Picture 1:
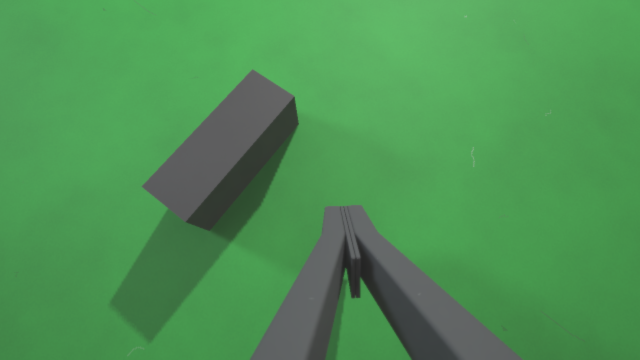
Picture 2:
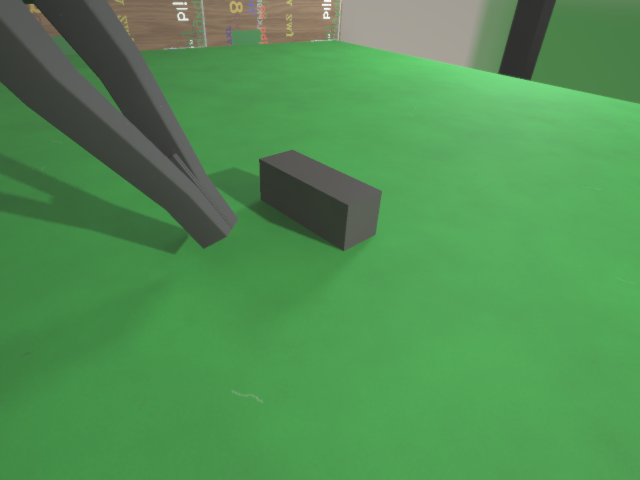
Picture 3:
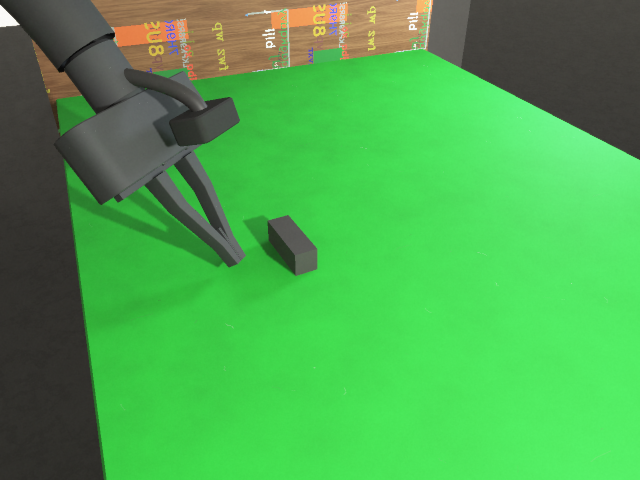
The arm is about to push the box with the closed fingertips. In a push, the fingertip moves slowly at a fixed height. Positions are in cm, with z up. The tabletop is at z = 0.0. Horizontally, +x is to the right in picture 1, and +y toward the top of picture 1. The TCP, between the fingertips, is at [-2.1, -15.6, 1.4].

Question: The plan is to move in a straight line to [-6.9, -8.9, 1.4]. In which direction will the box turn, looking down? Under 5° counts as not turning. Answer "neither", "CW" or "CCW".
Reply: CCW

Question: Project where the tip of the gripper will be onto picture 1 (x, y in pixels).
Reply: [242, 84]

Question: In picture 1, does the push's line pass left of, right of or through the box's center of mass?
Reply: Right of it
